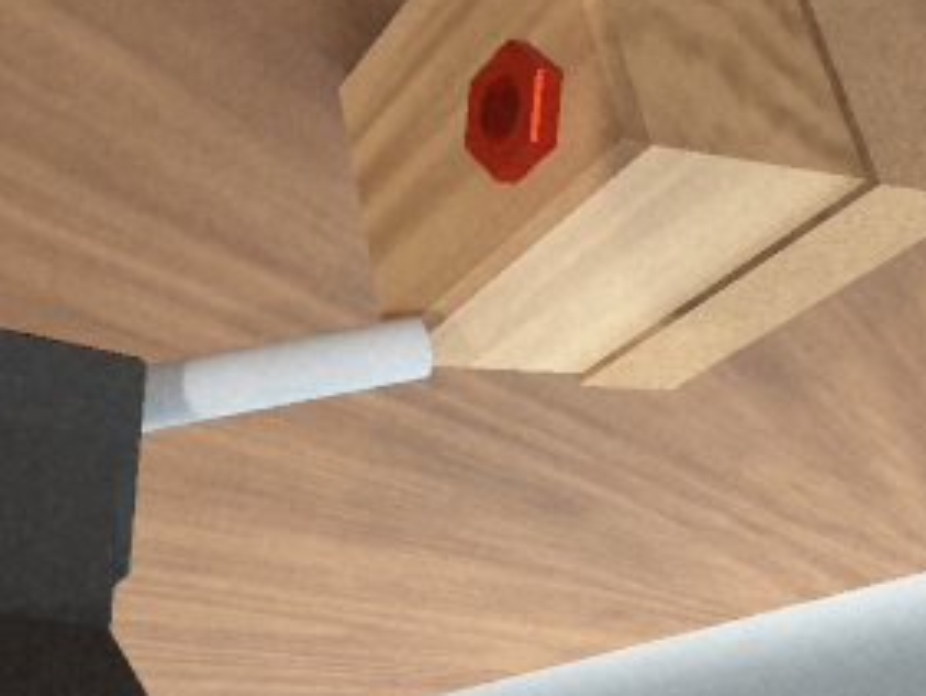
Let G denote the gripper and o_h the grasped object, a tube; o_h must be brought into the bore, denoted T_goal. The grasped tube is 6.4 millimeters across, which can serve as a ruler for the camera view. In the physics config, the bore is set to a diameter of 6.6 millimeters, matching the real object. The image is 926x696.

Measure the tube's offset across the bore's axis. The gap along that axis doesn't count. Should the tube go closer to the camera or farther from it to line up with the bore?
Closer

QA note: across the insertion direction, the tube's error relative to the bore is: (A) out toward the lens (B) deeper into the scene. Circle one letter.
B

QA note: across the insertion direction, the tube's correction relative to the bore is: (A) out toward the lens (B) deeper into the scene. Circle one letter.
A

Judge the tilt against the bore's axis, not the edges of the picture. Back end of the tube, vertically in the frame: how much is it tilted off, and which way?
14.9°, down

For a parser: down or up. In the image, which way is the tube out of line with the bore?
down

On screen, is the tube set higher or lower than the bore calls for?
lower

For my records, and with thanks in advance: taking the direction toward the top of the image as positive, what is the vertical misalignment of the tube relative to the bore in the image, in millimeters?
-24.3 mm

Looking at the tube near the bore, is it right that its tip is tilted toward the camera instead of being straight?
Yes

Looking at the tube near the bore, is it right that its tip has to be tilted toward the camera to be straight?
No
